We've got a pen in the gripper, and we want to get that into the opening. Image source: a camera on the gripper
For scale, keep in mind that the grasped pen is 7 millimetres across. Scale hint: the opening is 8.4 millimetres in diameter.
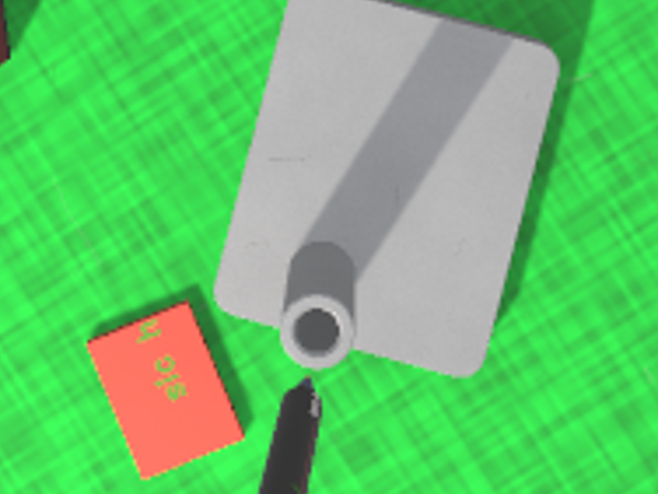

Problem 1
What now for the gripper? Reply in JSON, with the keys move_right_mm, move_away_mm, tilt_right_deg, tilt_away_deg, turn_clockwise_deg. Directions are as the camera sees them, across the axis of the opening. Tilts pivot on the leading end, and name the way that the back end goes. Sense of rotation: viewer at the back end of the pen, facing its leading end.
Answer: {"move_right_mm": 0.9, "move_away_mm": 0.0, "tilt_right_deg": 3, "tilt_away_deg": 0, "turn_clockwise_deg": 0}
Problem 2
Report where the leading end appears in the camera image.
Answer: [308, 376]
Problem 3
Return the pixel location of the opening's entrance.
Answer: [317, 332]
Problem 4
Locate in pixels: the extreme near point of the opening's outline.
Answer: [319, 310]
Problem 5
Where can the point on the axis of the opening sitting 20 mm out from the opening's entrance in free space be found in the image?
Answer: [313, 378]
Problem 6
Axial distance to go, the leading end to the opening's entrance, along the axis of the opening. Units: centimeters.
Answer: 1.95 cm
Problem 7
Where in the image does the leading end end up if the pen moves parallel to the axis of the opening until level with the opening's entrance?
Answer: [312, 331]
